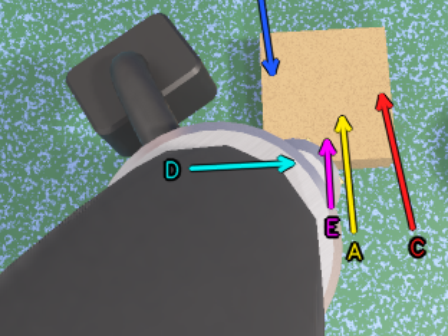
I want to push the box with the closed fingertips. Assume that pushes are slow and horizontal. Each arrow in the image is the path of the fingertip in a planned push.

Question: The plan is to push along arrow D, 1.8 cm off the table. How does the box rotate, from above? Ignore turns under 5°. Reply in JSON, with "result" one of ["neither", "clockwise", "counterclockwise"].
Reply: {"result": "counterclockwise"}
